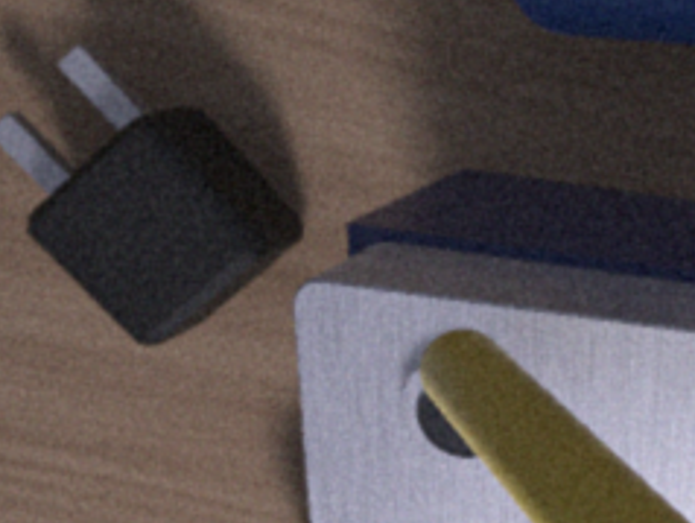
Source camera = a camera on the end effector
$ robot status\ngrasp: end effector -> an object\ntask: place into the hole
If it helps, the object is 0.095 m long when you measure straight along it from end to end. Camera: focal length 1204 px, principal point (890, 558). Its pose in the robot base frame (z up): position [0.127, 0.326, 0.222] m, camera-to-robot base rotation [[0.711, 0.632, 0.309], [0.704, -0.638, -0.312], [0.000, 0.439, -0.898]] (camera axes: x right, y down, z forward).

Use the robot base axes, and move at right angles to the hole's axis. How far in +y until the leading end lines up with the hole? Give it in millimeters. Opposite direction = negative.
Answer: -11
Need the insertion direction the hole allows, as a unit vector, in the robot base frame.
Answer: [0.00, 0.00, -1.00]
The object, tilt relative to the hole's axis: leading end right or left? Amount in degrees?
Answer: 31° left
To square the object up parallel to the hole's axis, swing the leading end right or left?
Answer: Right
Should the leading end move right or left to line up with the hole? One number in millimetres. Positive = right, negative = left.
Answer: -5
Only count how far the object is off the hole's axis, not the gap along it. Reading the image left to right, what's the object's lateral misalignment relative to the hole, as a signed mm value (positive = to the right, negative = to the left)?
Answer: +5 mm
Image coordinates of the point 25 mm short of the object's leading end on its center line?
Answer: (512, 422)
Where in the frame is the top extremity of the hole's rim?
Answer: (453, 372)
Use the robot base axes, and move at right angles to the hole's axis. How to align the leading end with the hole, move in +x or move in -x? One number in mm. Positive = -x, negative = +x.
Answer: -4
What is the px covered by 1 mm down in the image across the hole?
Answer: 6.2
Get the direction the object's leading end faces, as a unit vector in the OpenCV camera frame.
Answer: [-0.52, -0.39, 0.76]
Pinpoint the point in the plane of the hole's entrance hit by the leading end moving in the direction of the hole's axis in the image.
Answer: (484, 350)
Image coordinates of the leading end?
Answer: (463, 370)
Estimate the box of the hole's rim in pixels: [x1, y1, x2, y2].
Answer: [415, 372, 506, 458]
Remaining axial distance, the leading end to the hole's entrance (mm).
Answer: 10 mm
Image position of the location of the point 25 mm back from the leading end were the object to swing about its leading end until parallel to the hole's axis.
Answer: (401, 429)
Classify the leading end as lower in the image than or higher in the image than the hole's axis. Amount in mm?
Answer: 10 mm higher
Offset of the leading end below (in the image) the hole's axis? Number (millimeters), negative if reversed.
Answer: -10
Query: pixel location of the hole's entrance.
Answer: (461, 416)
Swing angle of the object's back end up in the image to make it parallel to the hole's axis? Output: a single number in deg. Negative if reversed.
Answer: +1
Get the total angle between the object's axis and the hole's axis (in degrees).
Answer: 31
